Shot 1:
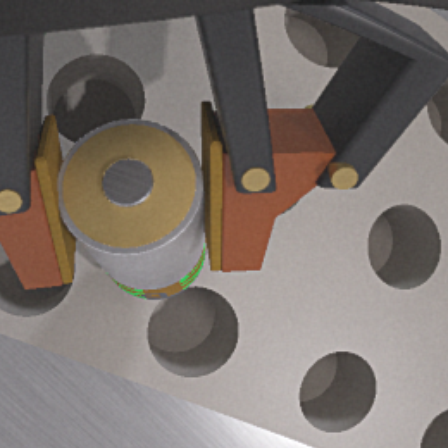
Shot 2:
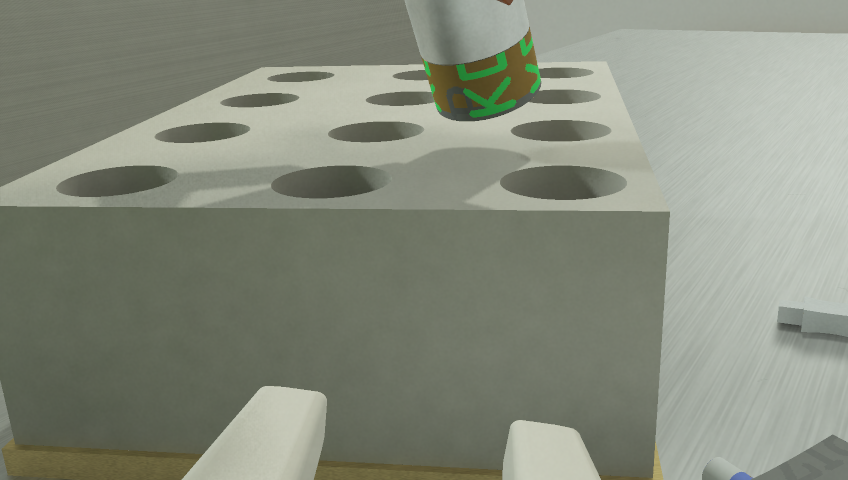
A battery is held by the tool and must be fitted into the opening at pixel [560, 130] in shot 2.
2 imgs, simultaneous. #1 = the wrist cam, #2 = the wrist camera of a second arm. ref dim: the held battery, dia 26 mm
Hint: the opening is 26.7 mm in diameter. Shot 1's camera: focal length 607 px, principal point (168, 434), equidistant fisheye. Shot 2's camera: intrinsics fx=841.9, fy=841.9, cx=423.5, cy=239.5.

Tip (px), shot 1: (154, 250)
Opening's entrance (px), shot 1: (193, 332)
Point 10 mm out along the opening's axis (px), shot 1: (200, 339)
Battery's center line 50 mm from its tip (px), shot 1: (128, 183)
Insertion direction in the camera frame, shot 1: [-0.13, -0.35, 0.93]
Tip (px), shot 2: (488, 94)
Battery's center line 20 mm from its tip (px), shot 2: (468, 17)
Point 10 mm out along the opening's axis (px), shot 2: (561, 92)
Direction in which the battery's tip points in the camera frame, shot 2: [0.27, 0.78, 0.56]
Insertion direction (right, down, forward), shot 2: [0.04, 0.94, 0.34]
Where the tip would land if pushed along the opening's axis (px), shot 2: (489, 149)
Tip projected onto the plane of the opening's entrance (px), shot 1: (149, 247)
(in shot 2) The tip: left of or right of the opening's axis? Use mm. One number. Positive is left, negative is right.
18
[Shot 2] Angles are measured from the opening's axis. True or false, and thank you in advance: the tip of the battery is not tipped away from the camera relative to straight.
False
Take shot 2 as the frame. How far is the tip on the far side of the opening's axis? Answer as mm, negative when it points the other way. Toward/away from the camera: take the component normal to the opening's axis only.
-21
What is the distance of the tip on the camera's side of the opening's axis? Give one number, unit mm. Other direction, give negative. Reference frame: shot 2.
21
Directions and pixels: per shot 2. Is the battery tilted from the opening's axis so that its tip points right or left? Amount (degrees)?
Right, 12°
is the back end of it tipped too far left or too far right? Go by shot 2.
left
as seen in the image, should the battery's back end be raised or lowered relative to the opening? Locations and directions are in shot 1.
it should be lowered.
